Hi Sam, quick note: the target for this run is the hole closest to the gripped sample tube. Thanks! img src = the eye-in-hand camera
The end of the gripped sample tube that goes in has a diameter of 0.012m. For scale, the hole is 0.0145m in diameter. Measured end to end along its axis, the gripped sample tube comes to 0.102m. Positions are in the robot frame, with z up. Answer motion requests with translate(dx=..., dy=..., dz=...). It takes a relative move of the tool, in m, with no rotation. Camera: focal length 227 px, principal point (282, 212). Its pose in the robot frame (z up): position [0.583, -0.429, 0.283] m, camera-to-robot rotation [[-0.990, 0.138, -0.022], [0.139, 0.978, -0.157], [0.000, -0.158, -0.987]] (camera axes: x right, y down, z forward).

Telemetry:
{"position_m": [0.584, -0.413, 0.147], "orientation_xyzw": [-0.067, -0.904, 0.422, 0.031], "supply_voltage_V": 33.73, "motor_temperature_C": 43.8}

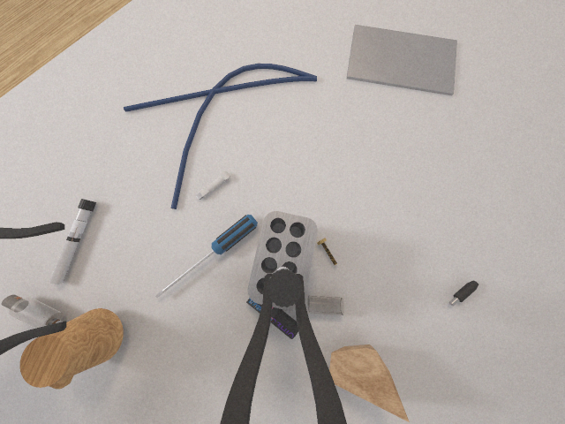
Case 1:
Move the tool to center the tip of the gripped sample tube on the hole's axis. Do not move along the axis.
translate(dx=-0.006, dy=-0.002, dz=0.000)

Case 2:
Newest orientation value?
[-0.067, -0.904, 0.422, 0.031]
